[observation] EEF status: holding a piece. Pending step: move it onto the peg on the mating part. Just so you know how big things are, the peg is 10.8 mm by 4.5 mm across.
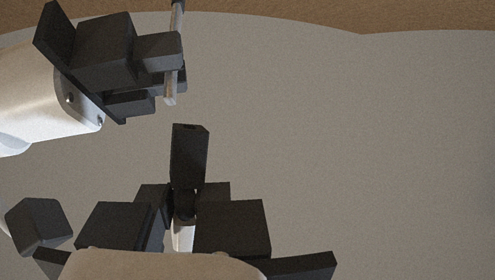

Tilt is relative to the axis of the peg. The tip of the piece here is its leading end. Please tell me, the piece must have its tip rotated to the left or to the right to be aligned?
To the left.
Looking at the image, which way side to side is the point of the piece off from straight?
Right
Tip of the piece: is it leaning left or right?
Right.
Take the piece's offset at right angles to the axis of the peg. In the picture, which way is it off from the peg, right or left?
right
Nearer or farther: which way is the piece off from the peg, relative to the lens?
Nearer
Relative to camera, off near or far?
Near
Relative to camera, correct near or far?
Far
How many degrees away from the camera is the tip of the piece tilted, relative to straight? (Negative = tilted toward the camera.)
-23°
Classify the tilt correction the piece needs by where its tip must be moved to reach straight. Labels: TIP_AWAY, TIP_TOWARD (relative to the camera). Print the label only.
TIP_AWAY
